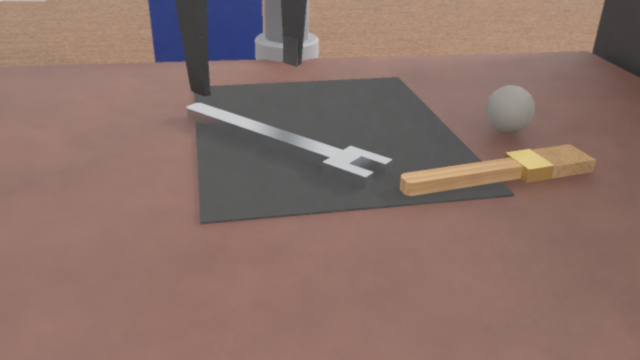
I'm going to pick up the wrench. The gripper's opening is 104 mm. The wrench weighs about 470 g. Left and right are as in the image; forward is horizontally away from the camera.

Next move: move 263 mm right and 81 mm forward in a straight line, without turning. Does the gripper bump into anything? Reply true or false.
false
